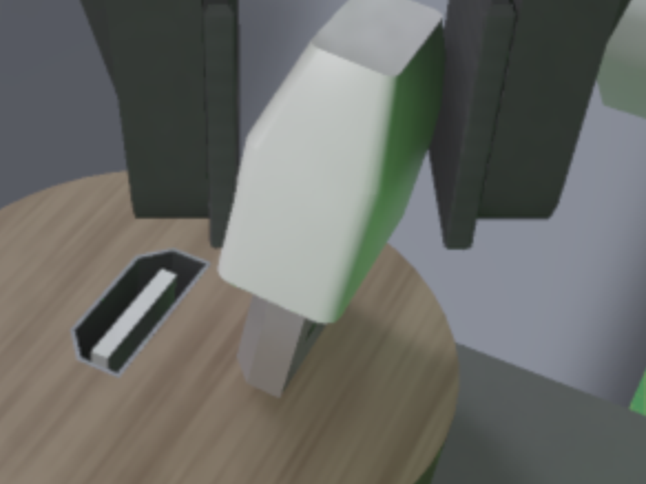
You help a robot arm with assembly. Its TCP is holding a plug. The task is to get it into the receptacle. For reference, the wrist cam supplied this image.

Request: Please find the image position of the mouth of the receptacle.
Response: x=135, y=304
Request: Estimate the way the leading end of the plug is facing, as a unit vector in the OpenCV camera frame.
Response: [-0.18, 0.68, 0.71]
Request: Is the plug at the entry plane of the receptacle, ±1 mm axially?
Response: Yes
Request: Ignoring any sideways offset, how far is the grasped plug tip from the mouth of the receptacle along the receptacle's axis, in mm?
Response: 0.7 mm
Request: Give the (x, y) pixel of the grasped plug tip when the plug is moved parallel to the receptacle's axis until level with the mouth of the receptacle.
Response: x=286, y=340
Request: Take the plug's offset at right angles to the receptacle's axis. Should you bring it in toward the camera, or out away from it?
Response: Out away from it
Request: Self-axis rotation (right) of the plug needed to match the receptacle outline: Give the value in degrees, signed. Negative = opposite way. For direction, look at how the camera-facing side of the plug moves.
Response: -1
